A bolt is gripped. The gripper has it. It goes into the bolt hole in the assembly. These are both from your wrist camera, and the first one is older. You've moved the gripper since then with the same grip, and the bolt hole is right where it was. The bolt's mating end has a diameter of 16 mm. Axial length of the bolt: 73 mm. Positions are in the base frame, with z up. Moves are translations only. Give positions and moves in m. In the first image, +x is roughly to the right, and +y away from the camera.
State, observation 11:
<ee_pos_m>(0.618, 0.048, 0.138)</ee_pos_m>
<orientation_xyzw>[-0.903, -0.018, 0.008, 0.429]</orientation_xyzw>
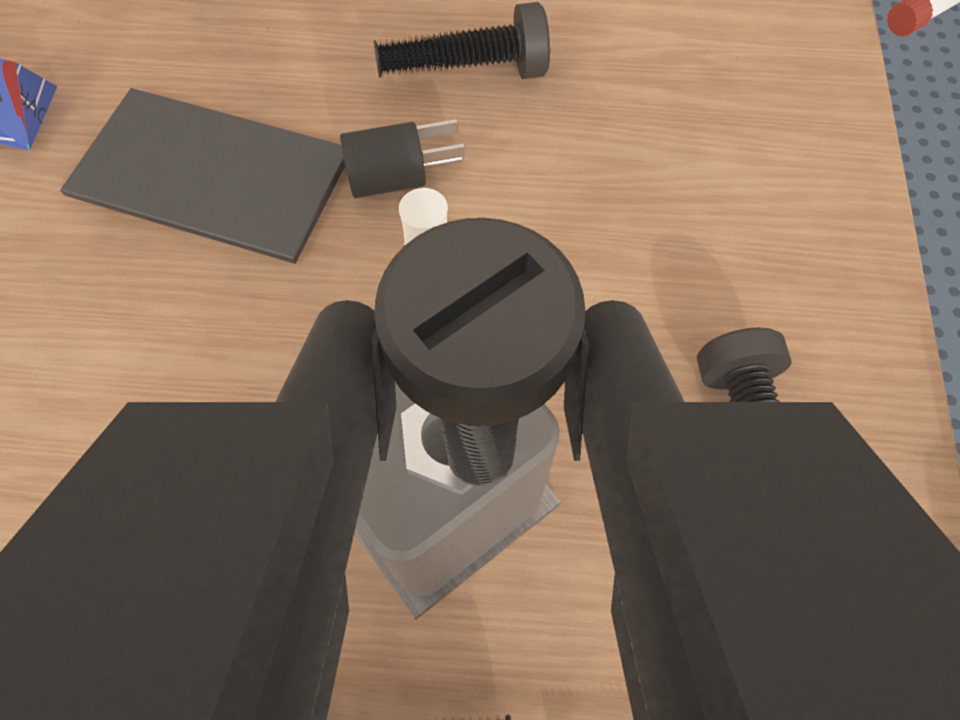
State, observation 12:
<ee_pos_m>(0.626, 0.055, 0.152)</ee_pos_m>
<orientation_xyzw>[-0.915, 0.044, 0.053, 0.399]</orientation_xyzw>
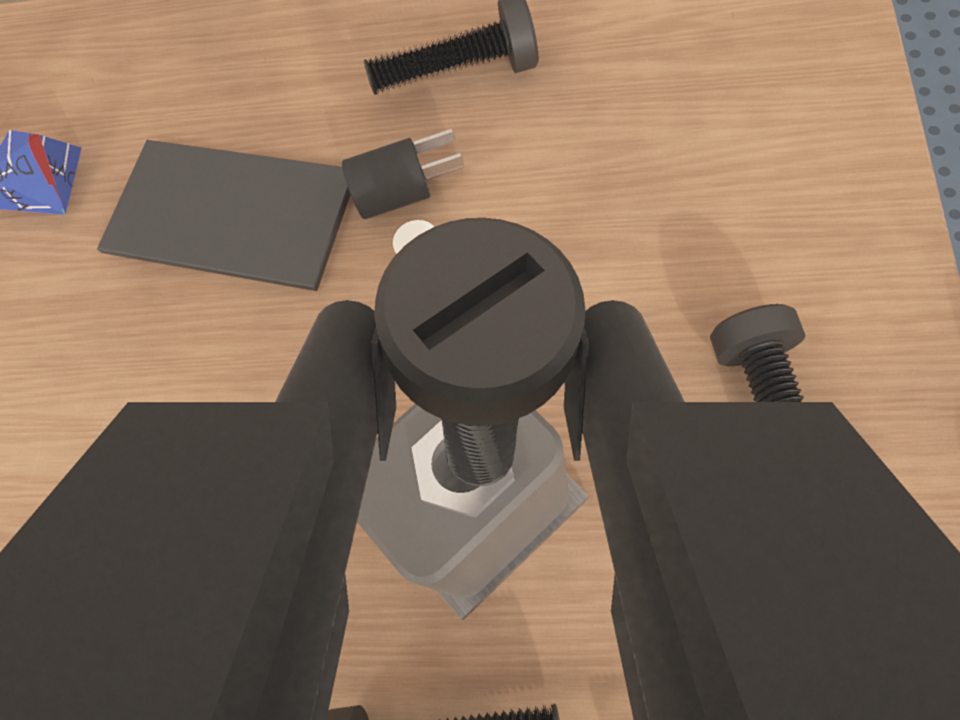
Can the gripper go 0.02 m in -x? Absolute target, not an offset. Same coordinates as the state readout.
(0.606, 0.055, 0.152)
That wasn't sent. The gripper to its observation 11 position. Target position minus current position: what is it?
(-0.008, -0.007, -0.014)
